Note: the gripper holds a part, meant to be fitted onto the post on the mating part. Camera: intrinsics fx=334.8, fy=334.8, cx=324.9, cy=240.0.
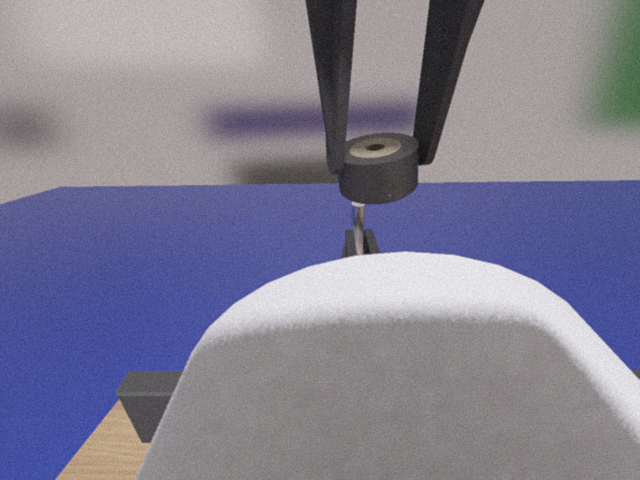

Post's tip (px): [358, 203]
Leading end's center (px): [378, 185]
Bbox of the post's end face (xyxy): [351, 200, 365, 206]
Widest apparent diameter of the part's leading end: 79 px
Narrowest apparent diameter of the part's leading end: 36 px
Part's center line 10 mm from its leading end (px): [376, 161]
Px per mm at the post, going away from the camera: 1.1
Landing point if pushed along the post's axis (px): [376, 204]

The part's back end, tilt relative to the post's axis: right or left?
Left

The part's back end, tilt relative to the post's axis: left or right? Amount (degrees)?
8 degrees left

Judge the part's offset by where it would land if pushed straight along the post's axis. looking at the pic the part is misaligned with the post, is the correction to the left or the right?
to the left

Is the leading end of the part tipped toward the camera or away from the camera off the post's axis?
Away
